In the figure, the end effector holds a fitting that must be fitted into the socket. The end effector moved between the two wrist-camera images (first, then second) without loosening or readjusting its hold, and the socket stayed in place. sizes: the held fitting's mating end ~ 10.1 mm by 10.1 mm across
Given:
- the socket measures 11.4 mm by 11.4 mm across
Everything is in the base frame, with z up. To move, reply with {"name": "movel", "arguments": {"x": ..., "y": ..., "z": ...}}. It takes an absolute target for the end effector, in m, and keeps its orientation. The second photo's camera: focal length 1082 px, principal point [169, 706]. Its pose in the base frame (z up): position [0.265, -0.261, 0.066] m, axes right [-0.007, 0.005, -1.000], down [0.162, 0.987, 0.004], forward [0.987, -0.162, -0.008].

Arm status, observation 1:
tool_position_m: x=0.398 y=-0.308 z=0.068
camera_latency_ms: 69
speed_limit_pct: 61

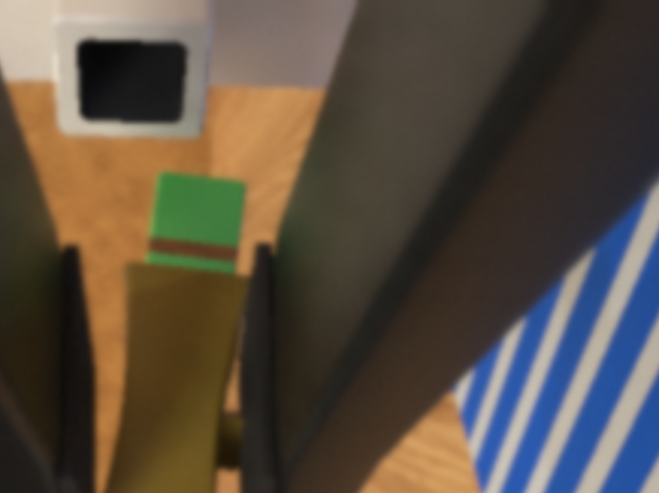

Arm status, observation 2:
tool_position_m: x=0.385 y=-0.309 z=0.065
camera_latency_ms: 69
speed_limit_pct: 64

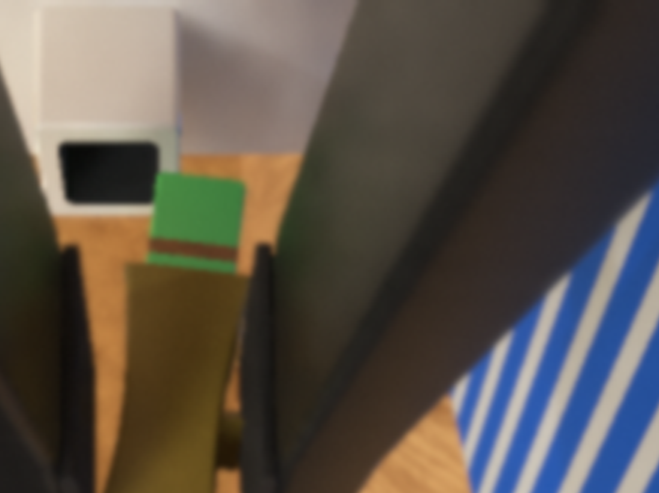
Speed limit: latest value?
64%
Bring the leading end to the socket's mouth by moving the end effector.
{"name": "movel", "arguments": {"x": 0.387, "y": -0.314, "z": 0.076}}
